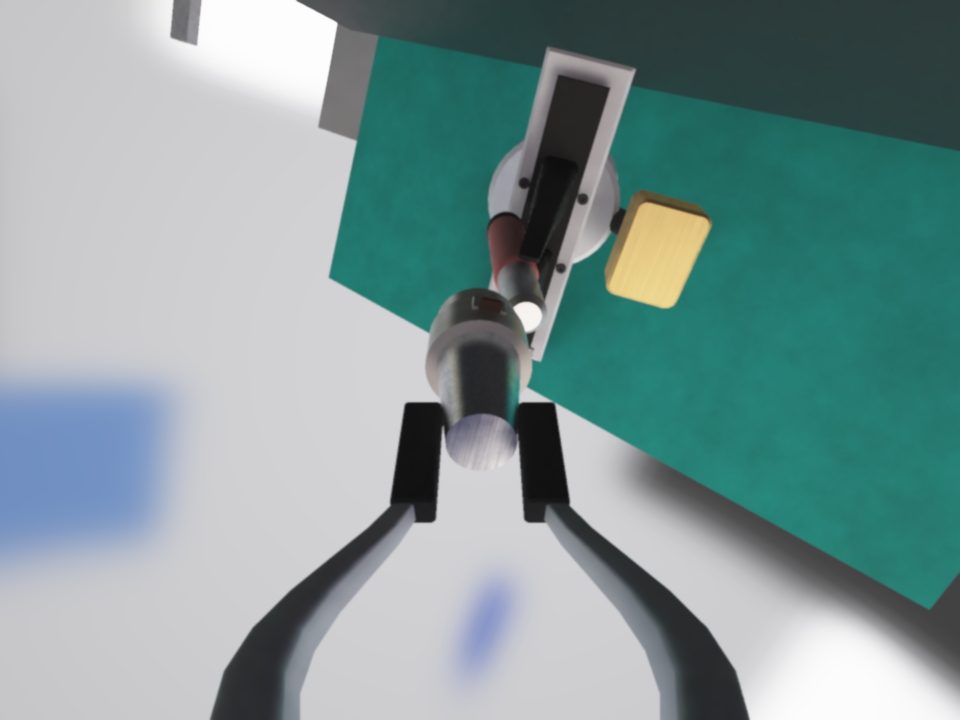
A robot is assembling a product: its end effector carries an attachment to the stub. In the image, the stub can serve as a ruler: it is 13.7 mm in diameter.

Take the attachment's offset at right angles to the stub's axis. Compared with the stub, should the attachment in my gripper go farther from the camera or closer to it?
It should go farther from the camera.

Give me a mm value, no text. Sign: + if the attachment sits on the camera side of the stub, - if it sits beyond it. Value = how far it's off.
5.3

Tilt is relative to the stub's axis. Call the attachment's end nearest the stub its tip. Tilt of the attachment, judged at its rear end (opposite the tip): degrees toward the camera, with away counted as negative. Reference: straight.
2°

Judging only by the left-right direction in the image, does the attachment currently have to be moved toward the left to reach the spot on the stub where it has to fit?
No

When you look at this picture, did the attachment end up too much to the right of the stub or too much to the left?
left
